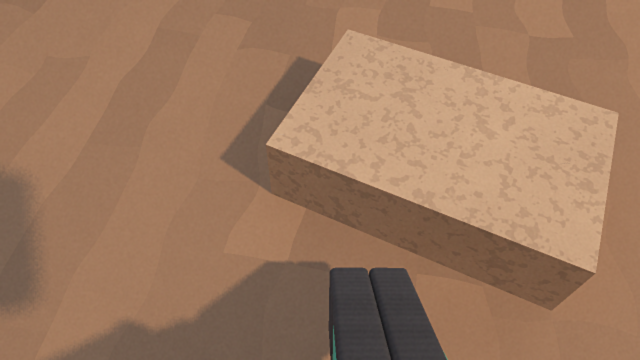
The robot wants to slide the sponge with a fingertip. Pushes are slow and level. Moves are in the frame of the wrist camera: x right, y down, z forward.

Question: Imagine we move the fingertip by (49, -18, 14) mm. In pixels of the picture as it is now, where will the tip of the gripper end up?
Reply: (538, 222)

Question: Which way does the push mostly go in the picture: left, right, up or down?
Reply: right

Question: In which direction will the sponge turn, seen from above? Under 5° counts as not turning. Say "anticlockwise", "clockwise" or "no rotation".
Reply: anticlockwise

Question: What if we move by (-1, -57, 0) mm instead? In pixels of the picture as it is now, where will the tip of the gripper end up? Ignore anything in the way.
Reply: (362, 71)

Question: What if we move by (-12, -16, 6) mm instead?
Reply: (320, 235)

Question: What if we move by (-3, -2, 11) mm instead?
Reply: (350, 281)

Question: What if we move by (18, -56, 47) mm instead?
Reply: (405, 107)
